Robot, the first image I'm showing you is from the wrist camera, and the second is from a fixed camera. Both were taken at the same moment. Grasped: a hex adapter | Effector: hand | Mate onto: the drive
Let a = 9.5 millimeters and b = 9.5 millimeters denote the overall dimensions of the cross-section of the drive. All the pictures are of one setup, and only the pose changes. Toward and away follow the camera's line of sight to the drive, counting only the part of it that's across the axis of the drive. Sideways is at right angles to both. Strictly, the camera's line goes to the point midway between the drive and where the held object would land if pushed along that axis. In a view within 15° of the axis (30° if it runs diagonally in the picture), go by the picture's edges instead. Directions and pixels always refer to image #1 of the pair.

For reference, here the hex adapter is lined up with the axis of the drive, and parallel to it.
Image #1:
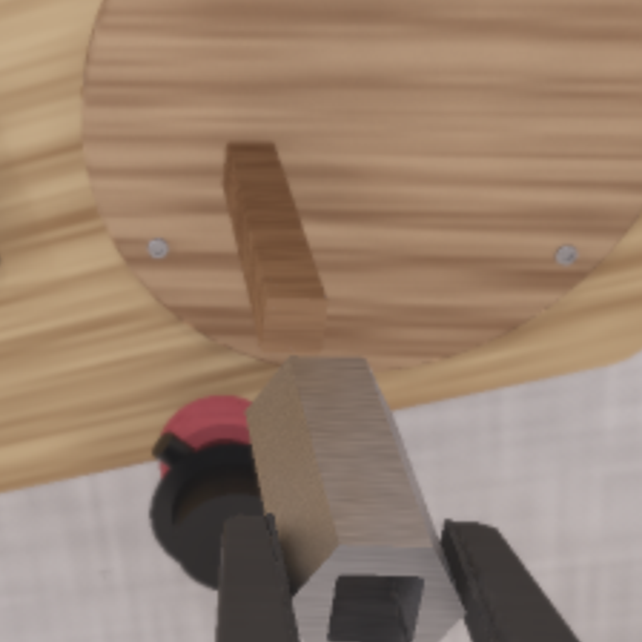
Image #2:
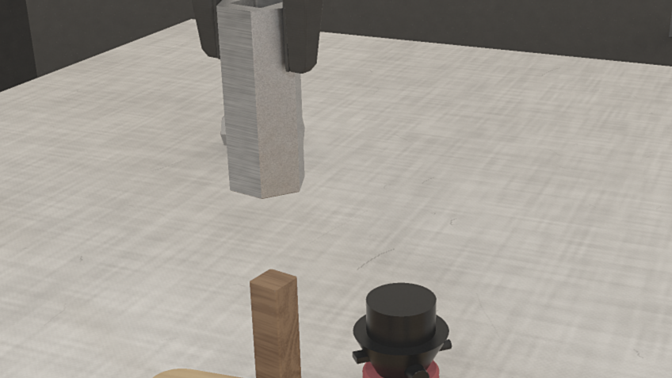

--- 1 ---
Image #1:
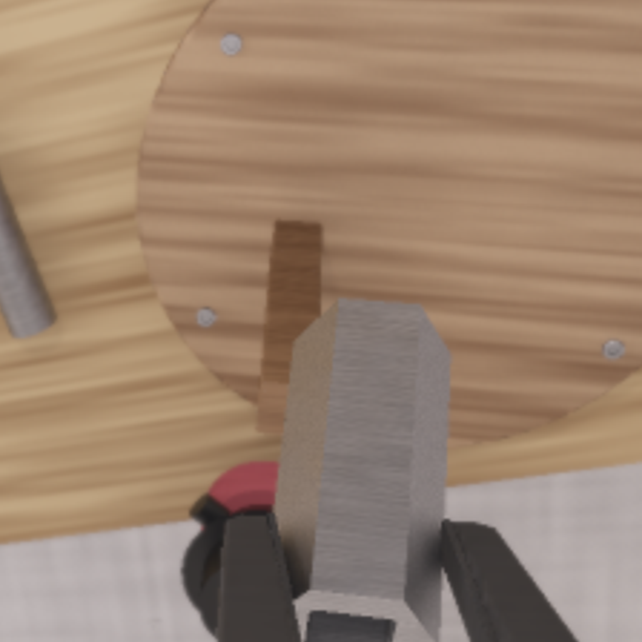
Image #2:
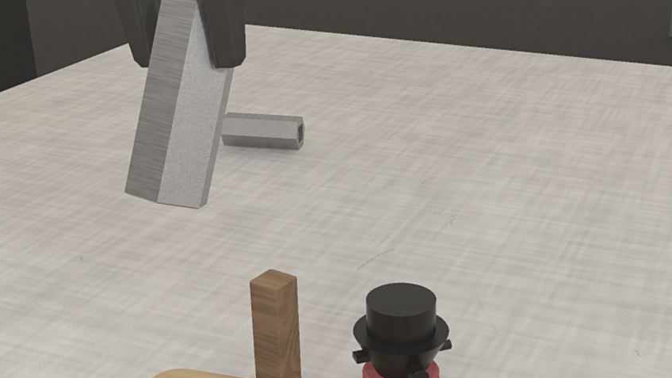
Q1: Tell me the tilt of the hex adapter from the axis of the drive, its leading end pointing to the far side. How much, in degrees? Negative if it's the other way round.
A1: -21

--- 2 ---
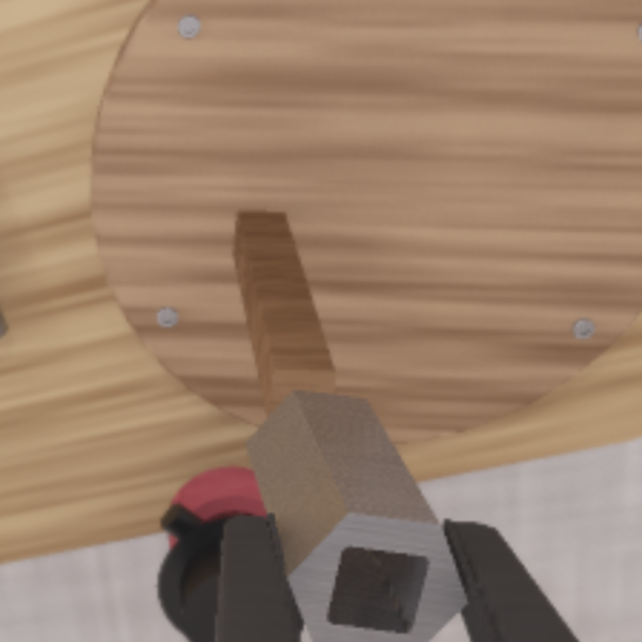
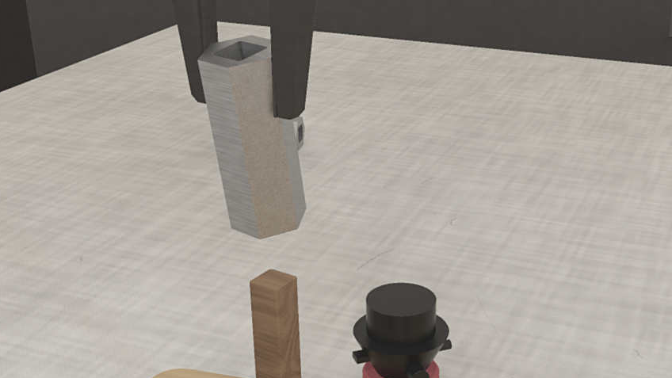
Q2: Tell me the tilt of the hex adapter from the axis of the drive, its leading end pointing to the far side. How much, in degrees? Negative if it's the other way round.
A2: +8

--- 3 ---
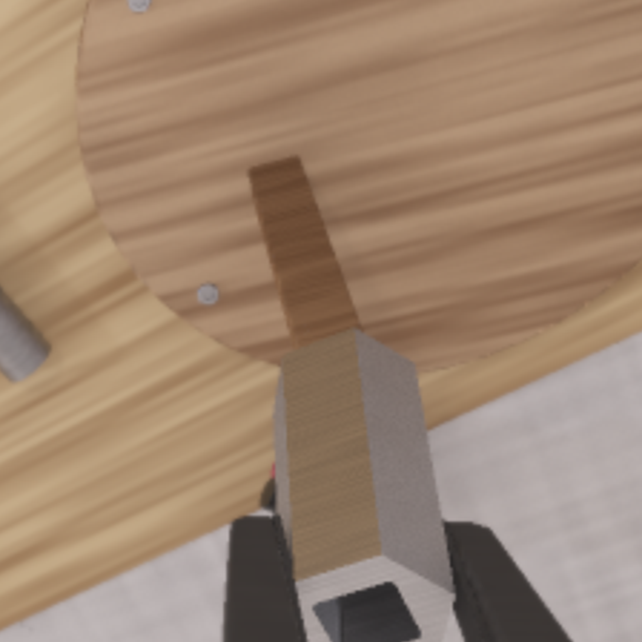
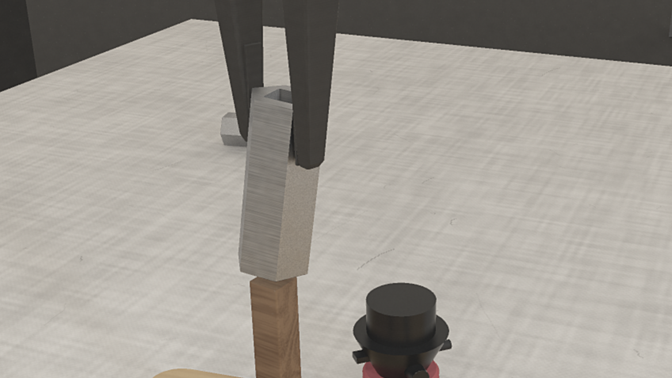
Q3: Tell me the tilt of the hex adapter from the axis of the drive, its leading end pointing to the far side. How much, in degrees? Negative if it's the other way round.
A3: -4

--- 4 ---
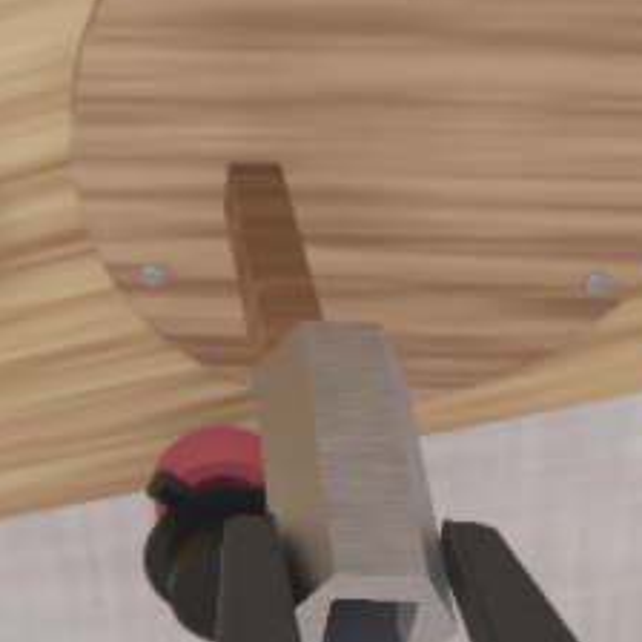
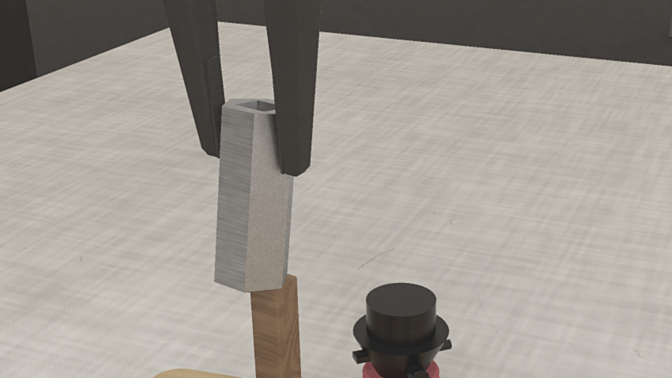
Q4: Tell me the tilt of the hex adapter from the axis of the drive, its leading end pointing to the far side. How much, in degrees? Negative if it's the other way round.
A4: -8
